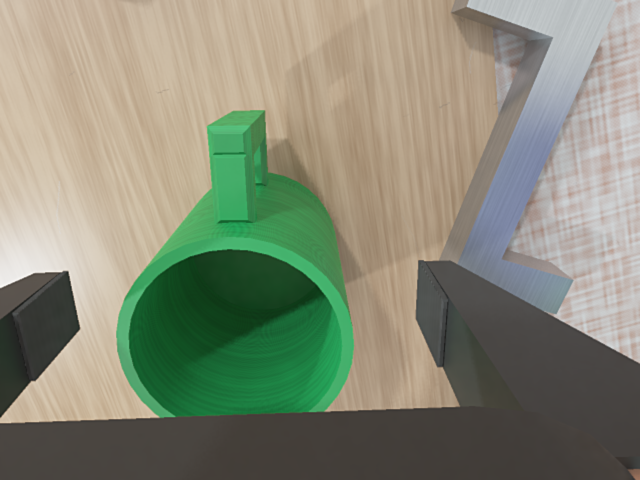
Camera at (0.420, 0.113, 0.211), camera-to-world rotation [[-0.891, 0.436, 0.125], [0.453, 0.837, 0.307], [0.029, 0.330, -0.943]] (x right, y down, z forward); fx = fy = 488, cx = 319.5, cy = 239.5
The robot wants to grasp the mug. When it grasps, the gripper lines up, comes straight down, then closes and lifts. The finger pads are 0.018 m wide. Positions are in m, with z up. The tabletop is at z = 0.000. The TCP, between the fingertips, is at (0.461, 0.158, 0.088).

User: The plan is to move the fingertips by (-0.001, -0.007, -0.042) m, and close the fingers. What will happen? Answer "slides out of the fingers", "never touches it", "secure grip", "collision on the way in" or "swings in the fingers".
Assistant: secure grip

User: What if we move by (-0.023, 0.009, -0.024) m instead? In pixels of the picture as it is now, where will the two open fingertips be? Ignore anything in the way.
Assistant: (184, 257) and (475, 249)
